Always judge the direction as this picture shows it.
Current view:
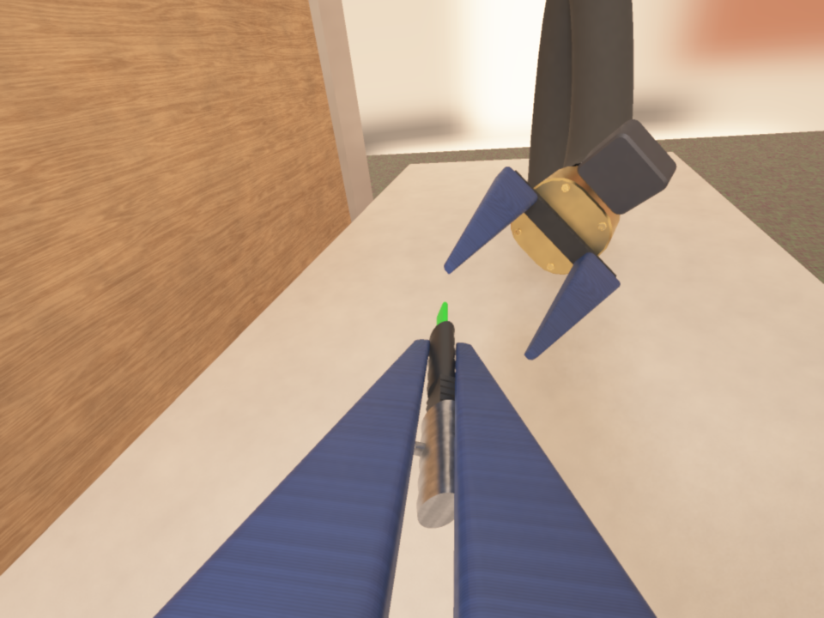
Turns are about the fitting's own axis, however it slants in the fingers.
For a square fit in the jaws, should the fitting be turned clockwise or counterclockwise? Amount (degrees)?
Counterclockwise, 16 degrees
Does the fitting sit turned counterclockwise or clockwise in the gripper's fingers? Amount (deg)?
Clockwise, 16 degrees
